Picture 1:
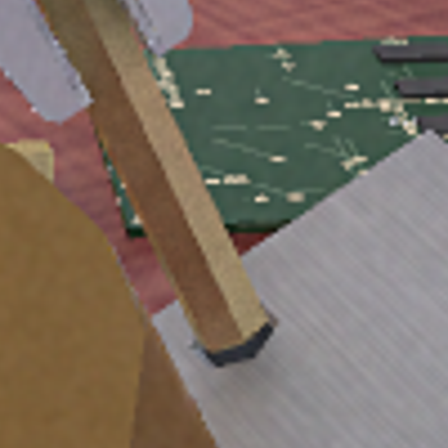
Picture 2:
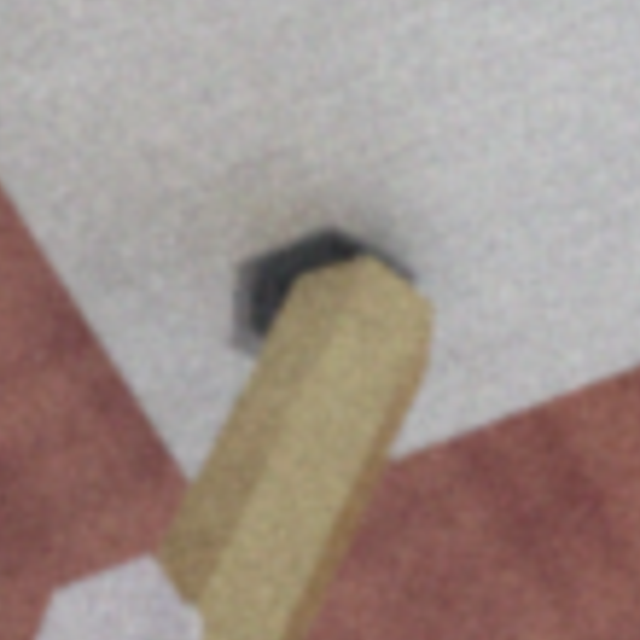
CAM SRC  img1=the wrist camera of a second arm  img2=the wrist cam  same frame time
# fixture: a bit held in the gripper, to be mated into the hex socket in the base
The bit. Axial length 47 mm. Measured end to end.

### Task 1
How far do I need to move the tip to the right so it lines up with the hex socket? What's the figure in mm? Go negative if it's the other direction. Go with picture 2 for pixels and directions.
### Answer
-2.3
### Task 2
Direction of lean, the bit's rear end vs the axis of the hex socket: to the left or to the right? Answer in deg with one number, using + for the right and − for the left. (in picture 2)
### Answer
-15
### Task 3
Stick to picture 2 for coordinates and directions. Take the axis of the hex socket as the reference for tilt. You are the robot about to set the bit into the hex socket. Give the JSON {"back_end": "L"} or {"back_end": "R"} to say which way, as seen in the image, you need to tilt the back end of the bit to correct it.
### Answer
{"back_end": "R"}
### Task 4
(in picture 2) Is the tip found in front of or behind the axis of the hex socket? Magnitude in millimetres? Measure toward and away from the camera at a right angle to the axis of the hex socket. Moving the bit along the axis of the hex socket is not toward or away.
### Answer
in front, 0.8 mm
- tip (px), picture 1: (234, 334)
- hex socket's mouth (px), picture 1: (234, 334)
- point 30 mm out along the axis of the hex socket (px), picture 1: (113, 130)
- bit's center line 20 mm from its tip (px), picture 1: (157, 173)
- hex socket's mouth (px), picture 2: (322, 310)
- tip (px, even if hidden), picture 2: (367, 317)
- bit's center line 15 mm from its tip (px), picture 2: (283, 489)
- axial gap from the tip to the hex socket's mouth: 1.9 mm
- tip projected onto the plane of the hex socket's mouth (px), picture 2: (367, 296)
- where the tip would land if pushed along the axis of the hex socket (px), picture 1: (241, 346)
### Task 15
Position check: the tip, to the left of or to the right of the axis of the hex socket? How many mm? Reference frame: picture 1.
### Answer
0.0 mm
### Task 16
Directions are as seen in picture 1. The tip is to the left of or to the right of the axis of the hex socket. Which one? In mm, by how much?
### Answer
0.0 mm
